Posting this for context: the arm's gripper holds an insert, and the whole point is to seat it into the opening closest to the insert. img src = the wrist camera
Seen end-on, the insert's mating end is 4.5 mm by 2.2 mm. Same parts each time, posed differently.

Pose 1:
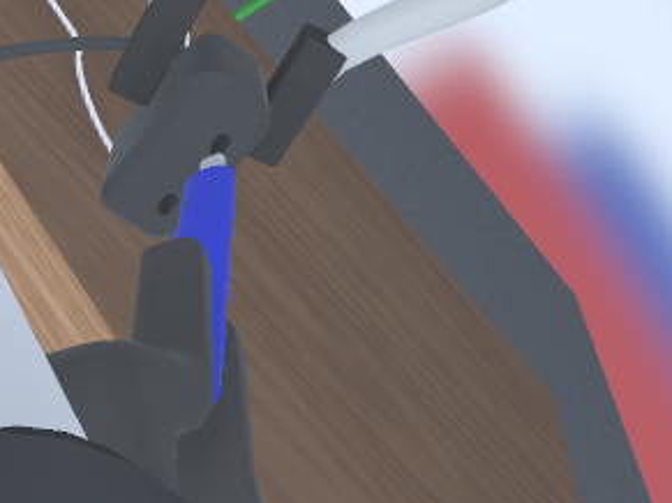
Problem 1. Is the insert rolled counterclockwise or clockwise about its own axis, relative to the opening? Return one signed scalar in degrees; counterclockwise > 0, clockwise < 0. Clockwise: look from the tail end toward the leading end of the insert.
-25
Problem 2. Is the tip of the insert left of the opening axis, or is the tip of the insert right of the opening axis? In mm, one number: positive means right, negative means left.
-1.2
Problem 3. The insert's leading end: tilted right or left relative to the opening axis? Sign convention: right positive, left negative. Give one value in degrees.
+4
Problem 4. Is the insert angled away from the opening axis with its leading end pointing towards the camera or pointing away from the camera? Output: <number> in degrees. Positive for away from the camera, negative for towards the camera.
+4
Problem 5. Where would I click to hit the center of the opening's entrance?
(219, 145)
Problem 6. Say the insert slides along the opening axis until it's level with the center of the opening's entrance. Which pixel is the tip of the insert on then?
(212, 131)
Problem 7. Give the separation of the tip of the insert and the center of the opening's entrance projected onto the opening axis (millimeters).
10.5 mm

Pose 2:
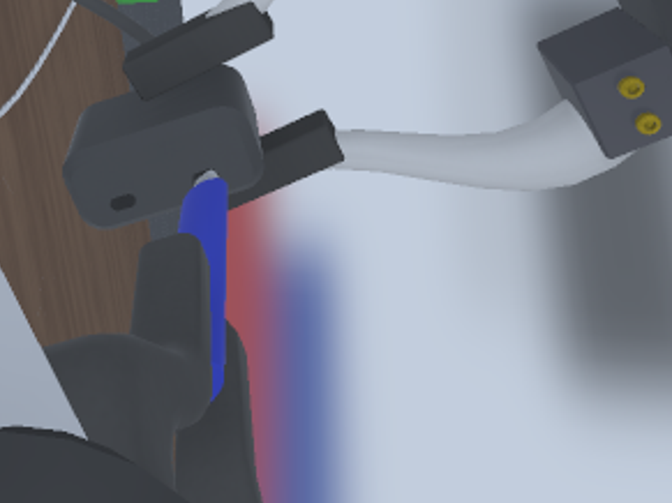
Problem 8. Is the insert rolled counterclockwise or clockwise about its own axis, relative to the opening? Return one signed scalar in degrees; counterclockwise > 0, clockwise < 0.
+21
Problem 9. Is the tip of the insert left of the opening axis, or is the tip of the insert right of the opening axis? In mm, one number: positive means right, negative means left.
+0.3
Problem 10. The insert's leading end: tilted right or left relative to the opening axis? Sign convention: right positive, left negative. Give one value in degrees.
+3
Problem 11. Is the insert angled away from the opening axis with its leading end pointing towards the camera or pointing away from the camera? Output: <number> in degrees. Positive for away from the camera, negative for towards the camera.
+8
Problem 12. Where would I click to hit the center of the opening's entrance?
(204, 177)
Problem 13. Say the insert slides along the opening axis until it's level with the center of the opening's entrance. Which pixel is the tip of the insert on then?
(205, 154)
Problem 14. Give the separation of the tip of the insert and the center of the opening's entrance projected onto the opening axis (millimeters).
8.4 mm

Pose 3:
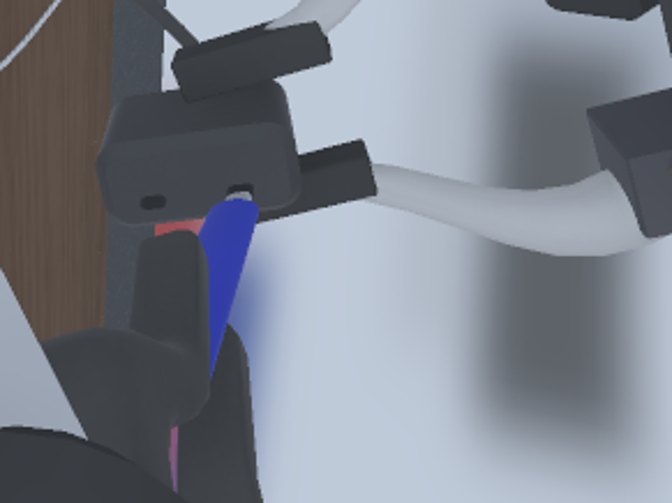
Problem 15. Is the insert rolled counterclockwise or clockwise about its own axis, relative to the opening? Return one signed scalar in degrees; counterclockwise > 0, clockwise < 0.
+9
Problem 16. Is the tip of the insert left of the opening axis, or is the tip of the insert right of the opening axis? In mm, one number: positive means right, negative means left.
-0.4
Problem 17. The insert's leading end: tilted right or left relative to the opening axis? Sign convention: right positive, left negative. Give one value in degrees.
+9
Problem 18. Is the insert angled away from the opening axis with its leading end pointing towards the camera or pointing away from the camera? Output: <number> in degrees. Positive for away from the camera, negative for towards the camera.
+12
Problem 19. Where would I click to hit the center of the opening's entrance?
(240, 191)
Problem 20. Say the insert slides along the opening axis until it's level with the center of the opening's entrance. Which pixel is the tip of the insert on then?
(238, 177)
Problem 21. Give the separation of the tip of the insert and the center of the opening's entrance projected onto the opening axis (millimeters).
6.5 mm

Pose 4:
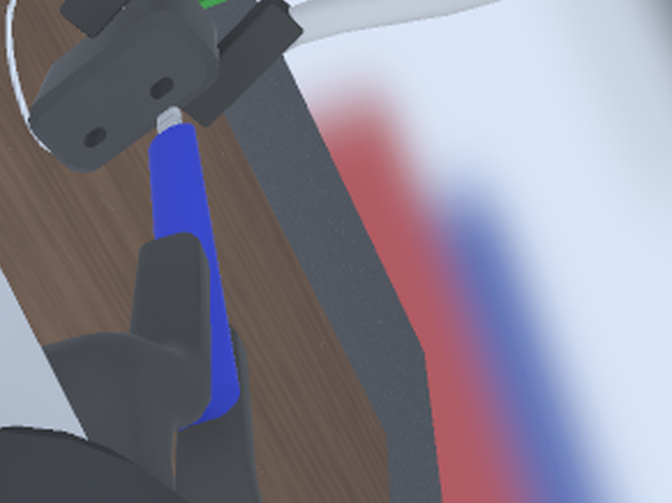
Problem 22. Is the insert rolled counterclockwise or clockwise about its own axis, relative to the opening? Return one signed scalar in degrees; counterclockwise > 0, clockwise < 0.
+1
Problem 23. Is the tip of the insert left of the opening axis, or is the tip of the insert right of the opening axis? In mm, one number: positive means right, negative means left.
+1.7
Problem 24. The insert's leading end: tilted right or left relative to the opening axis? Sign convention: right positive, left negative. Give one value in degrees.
-7
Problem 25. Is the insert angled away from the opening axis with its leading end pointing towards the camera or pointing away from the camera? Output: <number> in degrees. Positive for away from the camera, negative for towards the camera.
-7
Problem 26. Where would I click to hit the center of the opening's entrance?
(161, 88)
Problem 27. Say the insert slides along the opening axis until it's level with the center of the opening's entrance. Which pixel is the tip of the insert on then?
(171, 86)
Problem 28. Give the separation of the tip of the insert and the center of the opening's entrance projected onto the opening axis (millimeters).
11.5 mm

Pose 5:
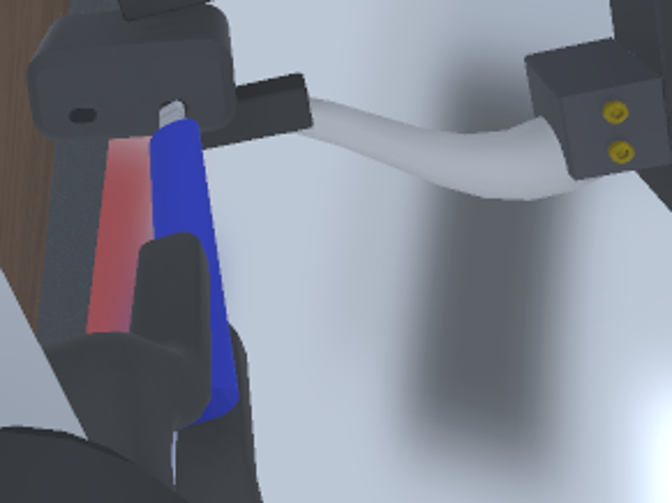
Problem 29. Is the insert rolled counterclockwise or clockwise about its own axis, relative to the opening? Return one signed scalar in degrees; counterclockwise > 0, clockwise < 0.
+27
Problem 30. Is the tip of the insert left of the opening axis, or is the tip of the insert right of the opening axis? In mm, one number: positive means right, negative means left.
-0.4
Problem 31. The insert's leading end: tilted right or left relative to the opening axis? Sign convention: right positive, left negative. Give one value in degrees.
-6
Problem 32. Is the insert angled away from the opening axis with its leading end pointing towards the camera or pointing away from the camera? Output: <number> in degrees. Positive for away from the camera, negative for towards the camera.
-9
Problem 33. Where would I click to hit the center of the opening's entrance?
(173, 108)
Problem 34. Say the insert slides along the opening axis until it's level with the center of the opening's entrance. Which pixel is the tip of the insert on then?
(172, 91)
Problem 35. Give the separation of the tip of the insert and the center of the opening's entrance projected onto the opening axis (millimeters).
6.7 mm
